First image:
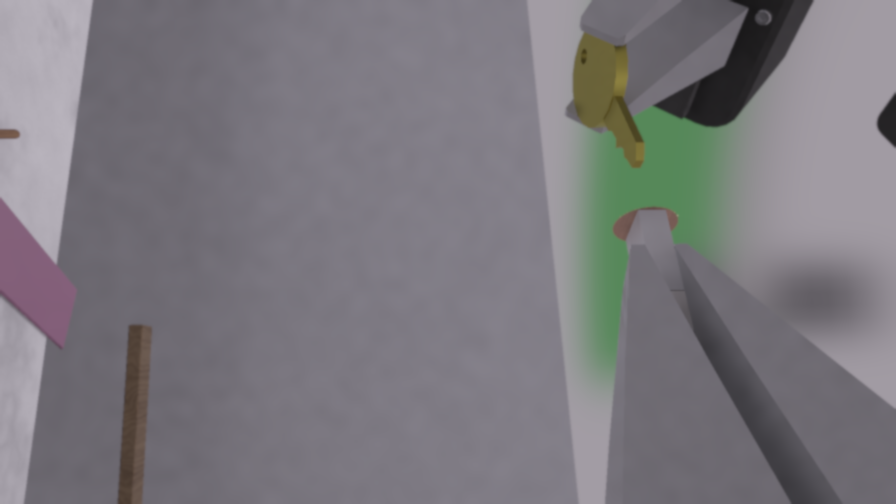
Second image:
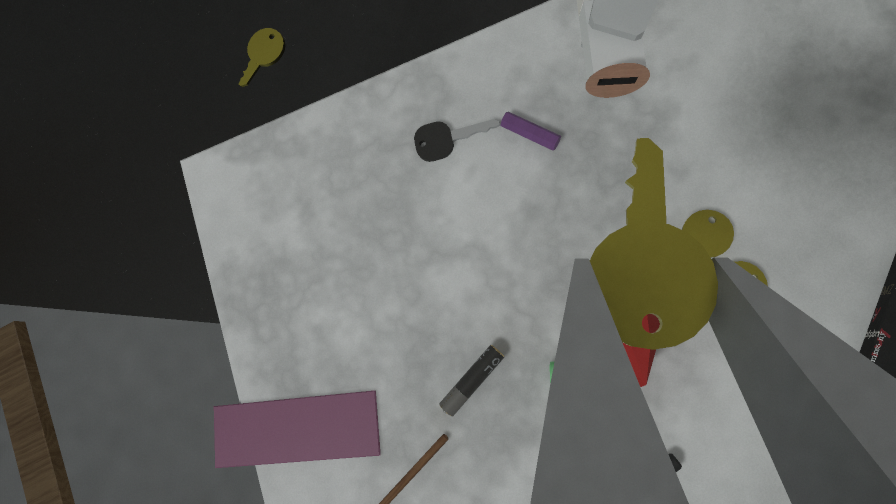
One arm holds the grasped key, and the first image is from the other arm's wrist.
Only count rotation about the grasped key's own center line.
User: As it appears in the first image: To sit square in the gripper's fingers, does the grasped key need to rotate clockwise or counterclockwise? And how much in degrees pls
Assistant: 9° counterclockwise
